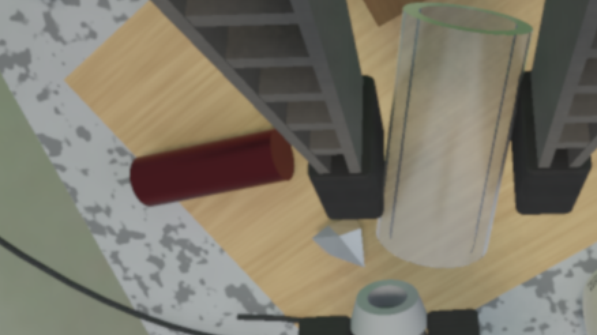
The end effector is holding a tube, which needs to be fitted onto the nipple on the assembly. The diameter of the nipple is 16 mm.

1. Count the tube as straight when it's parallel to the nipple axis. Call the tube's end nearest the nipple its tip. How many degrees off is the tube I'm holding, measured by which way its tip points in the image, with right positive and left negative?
-10°

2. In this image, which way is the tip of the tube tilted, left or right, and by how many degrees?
Left, 10 degrees

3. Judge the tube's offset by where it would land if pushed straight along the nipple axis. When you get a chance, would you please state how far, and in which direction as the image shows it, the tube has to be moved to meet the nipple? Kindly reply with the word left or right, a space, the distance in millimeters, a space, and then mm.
left 9 mm
